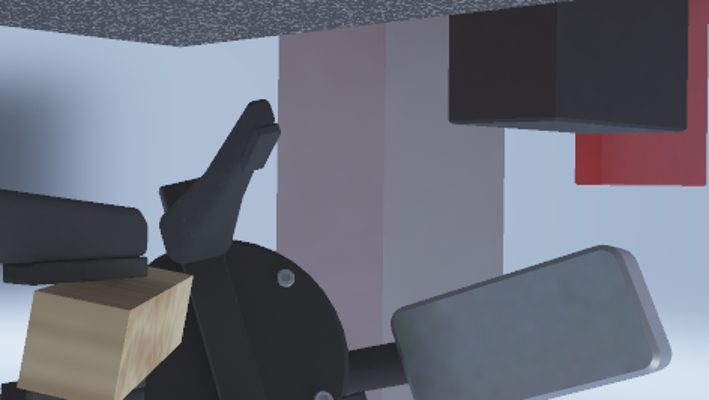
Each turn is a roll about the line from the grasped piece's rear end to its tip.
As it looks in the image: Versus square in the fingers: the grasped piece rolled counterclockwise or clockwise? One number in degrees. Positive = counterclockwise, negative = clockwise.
-9

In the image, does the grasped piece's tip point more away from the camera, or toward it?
Away
